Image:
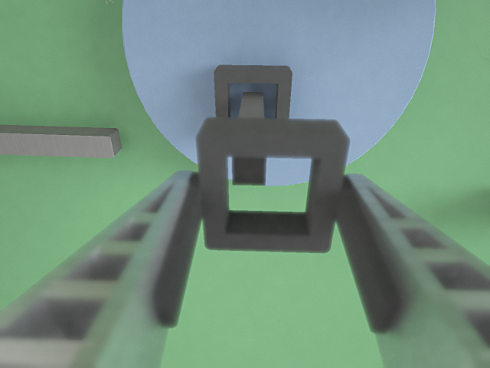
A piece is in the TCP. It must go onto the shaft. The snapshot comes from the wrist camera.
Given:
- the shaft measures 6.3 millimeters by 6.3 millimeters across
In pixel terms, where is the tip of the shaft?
(249, 170)
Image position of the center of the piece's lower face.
(268, 177)
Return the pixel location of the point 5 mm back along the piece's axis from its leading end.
(269, 191)
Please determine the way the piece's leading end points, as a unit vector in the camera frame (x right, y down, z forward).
[0.03, -0.50, 0.87]
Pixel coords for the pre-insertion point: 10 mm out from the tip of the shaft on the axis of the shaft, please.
(247, 199)
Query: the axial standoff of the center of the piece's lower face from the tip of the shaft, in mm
1 mm
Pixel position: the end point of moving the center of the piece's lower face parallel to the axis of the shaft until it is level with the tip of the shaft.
(268, 174)
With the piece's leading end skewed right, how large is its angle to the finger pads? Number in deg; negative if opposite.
0
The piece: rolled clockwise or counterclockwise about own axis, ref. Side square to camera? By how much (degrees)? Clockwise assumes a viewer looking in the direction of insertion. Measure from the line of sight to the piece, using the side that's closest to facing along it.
clockwise, 5°
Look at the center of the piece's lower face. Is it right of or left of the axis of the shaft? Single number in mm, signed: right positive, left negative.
4
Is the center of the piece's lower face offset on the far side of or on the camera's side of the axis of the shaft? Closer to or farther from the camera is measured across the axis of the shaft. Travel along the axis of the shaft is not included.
far side
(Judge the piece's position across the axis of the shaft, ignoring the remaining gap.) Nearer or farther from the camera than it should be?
farther
